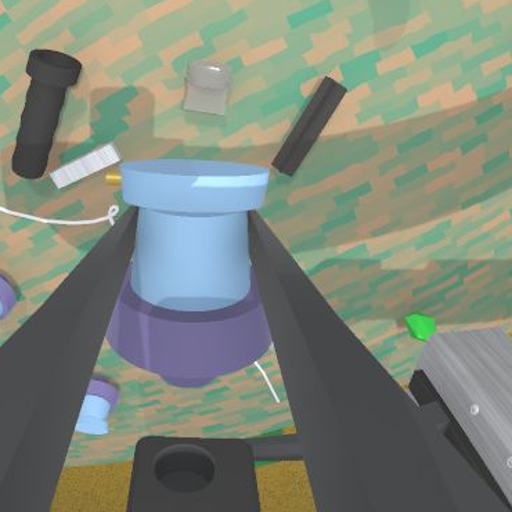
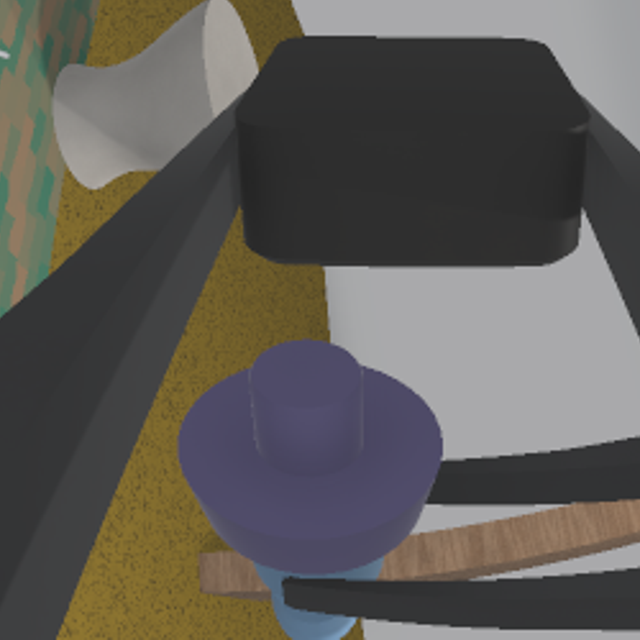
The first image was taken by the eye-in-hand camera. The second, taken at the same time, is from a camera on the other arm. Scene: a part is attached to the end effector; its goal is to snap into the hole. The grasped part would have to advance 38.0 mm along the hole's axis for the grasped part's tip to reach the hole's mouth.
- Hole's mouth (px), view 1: [184, 467]
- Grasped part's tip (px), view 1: [187, 368]
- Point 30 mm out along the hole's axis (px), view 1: [186, 413]
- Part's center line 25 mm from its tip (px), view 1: [189, 304]
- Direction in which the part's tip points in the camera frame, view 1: [-0.04, 0.97, 0.22]
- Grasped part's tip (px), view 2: [305, 372]
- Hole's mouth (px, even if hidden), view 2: [373, 190]
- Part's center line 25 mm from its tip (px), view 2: [311, 463]
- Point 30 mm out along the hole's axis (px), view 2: [376, 340]
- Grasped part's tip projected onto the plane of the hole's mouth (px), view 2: [292, 187]
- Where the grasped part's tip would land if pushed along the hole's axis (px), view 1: [185, 440]
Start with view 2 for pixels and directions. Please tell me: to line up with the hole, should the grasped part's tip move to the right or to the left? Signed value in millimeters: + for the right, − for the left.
12.9
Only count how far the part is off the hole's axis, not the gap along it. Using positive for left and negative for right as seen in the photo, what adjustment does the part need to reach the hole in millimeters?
-12.9 mm
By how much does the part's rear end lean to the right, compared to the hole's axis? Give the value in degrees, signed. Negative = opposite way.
-2
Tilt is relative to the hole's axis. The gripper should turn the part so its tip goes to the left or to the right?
So the tip goes to the left.
